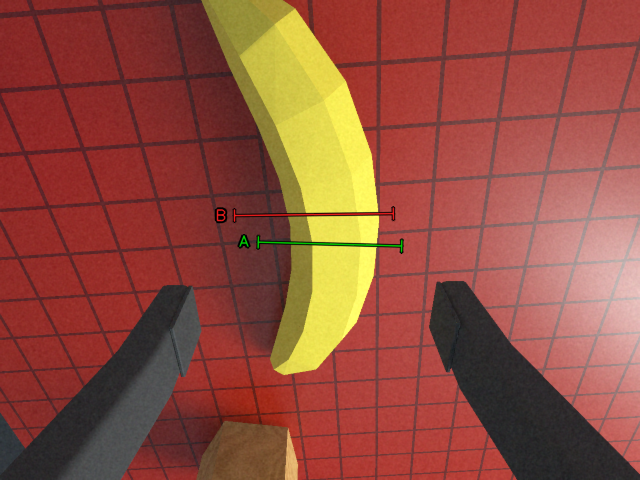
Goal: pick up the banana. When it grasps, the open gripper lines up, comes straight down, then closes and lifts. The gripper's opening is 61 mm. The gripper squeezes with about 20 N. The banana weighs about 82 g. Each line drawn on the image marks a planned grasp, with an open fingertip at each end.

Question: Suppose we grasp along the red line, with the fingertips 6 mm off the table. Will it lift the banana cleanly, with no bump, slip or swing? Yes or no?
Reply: Yes

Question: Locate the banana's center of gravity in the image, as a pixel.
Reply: (314, 223)
